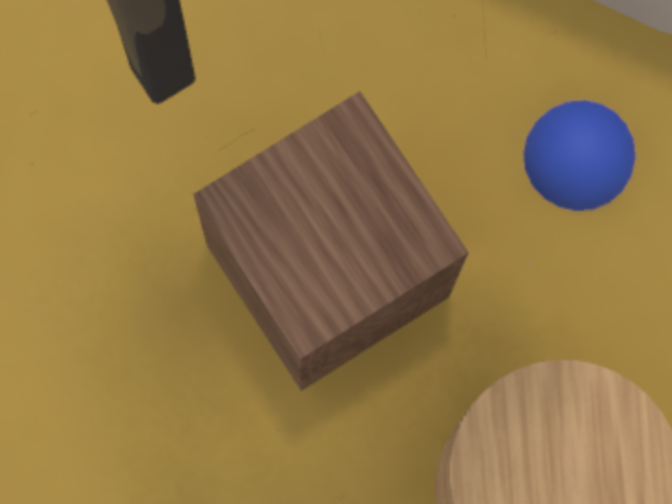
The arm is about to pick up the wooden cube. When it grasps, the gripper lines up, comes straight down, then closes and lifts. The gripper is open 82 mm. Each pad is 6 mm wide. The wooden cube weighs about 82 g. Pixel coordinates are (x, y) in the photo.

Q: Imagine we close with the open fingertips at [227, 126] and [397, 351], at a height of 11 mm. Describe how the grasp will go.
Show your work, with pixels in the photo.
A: Way in: clear.
The fingers overlap it by 41 mm from their tips.
Width at the pads: 51 mm
Once gripped, the pads press on it head-on.
Weight: about 82 g
Center of mass: [329, 248], 2 mm horizontally from the middle of where it's gripped
The pads can hold that.
Answer: It's held firmly, and lifts cleanly.
